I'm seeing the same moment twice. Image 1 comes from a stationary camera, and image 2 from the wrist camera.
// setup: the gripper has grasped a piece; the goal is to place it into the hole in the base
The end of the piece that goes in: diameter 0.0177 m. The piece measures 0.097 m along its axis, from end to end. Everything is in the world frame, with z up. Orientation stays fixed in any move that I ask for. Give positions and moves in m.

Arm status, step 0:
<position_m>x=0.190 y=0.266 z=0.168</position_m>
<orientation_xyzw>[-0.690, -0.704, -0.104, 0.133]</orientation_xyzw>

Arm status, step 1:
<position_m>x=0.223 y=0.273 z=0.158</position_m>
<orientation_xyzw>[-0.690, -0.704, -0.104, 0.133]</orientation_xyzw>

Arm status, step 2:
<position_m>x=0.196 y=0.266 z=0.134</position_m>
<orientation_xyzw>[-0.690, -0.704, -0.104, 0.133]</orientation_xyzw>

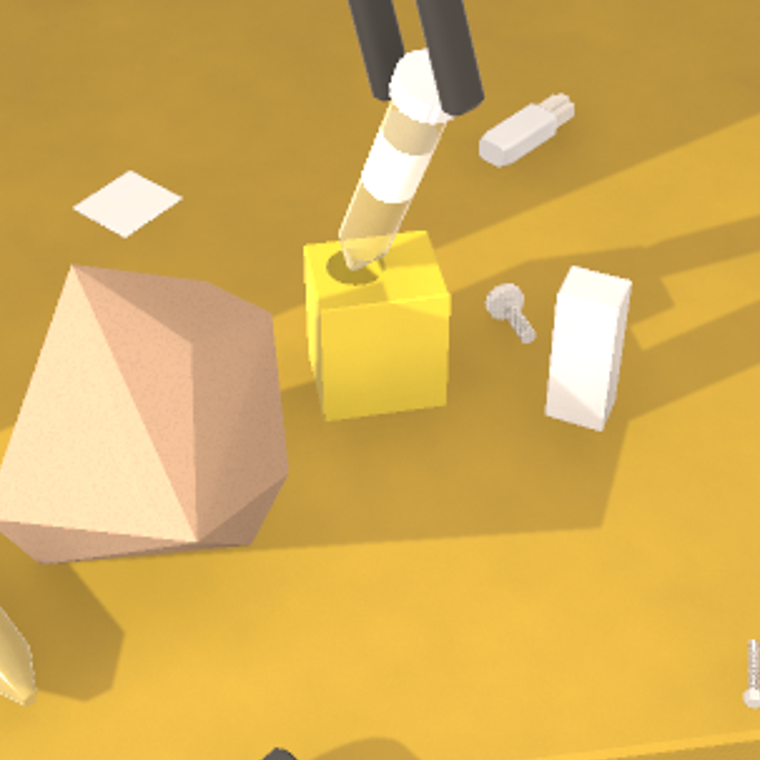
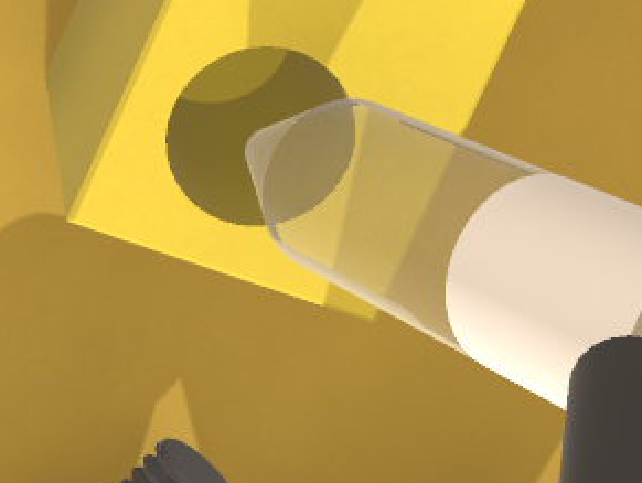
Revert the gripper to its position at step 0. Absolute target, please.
x=0.190 y=0.266 z=0.168
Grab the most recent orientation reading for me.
[-0.690, -0.704, -0.104, 0.133]
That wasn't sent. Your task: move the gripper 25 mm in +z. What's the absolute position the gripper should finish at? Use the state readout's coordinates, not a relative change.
x=0.196 y=0.266 z=0.159
